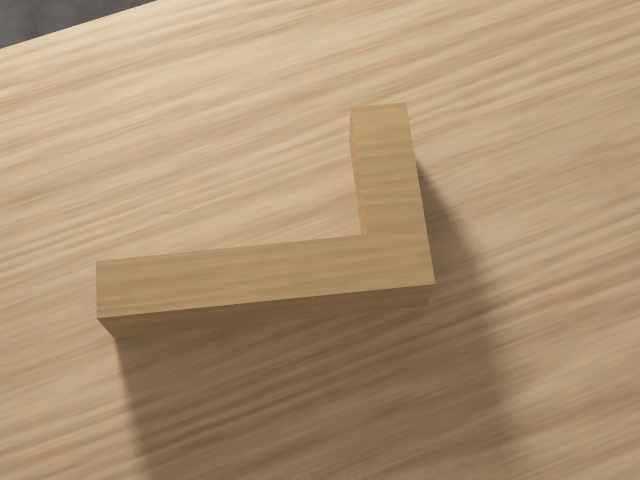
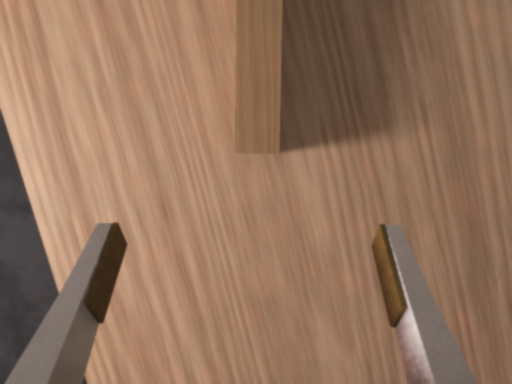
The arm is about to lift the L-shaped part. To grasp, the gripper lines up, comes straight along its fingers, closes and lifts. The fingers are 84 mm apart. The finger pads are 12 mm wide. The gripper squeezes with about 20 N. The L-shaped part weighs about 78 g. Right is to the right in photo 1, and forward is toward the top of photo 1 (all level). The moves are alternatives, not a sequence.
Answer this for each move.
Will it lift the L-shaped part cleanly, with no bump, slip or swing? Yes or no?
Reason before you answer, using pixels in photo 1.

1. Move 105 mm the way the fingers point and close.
Open fingertips: [196, 181] and [211, 381]
Their height above the table: 26 mm
Way in: clear.
The fingers overlap it by 10 mm from their tips.
Width at the pads: 22 mm
Once gripped, the pads press on it head-on.
Weight: about 78 g
Center of mass: [304, 251]
The pads can hold that.
Answer: Yes

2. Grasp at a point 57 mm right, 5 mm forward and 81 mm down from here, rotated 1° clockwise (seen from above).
Open fingertips: [174, 189] and [181, 391]
Their height above the table: 25 mm
Way in: clear.
The fingers overlap it by 11 mm from their tips.
Width at the pads: 23 mm
Once gripped, the pads press on it head-on.
Weight: about 78 g
Center of mass: [304, 251]
The pads can hold that.
Answer: Yes

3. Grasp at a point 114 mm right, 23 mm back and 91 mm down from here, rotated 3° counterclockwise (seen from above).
Open fingertips: [303, 261] and [340, 468]
Their height above the table: 15 mm
Way in: a finger hits the L-shaped part at [255, 253].
Answer: No

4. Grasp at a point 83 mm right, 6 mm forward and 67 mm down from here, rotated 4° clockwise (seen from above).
Open fingertips: [238, 169] and [242, 378]
Their height above the table: 39 mm
Way in: clear.
Between the pads: nothing. They close 8 mm short of it.
Answer: No

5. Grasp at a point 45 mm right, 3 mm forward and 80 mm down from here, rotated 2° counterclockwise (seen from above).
Open fingertips: [138, 191] and [154, 393]
Their height above the table: 26 mm
Way in: clear.
The fingers overlap it by 9 mm from their tips.
Width at the pads: 23 mm
Once gripped, the pads press on it head-on.
Weight: about 78 g
Center of mass: [304, 251]
The pads can hold that.
Answer: Yes

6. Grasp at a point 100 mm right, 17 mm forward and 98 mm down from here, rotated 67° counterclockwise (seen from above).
Open fingertips: [194, 244] and [386, 297]
Their height above the table: 8 mm
Way in: a finger hits the L-shaped part at [162, 280].
Answer: No
